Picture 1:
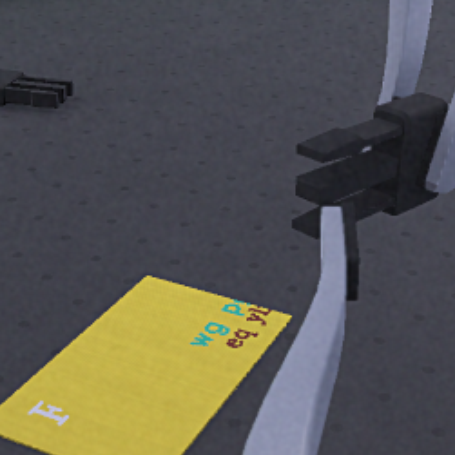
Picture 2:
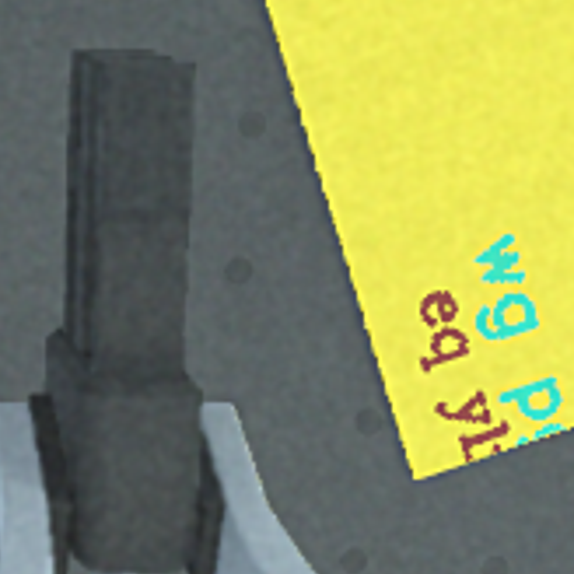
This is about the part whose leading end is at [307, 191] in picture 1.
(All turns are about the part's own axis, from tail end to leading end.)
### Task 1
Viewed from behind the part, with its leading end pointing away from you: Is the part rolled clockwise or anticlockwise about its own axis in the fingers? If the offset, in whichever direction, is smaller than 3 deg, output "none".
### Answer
none
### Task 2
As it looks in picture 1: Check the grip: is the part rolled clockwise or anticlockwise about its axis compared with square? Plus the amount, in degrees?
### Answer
Anticlockwise, 1 deg
